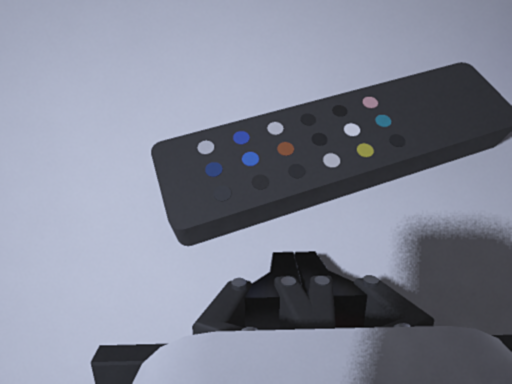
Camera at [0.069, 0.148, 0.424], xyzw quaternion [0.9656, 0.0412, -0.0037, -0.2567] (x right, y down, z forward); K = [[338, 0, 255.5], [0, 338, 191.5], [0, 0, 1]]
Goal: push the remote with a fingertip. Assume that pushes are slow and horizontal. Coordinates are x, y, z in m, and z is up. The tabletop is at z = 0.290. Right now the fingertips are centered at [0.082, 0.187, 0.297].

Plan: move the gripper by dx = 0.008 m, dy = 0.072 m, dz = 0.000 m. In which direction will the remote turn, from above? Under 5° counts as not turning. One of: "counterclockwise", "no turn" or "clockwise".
clockwise
